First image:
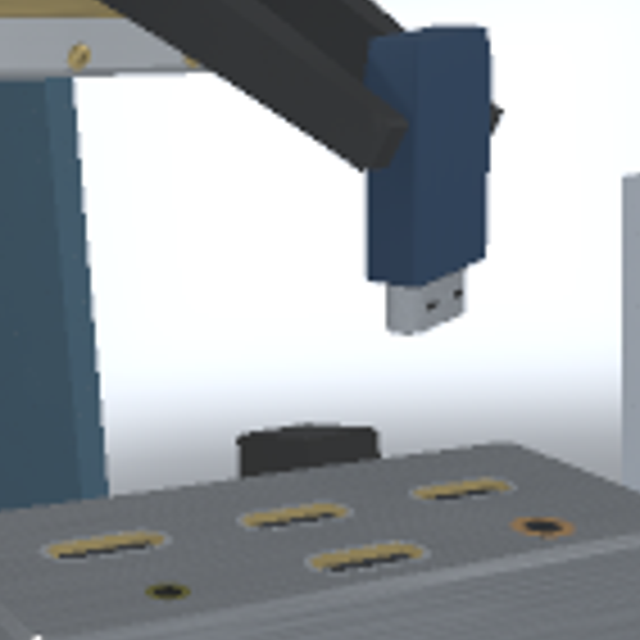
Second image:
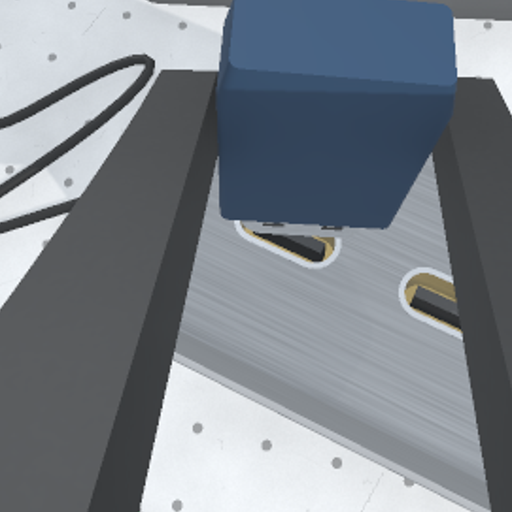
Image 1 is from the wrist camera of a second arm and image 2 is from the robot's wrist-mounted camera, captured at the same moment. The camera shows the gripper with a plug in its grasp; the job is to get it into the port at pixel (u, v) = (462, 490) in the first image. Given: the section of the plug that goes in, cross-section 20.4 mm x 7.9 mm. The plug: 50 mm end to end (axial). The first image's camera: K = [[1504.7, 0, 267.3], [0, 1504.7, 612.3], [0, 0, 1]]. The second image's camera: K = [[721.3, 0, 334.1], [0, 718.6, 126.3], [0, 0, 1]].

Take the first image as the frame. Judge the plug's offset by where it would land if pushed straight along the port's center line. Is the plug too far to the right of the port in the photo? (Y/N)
N
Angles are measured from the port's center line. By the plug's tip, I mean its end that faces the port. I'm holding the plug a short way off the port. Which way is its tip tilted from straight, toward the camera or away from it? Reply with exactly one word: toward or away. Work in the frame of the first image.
away
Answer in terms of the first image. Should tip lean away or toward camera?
toward
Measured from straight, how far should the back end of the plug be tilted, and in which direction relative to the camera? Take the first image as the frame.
6°, away from the camera
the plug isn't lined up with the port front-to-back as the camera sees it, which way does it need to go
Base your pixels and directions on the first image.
forward, toward the camera
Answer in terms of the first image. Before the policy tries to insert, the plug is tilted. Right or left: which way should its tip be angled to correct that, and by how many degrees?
Left, 2 degrees
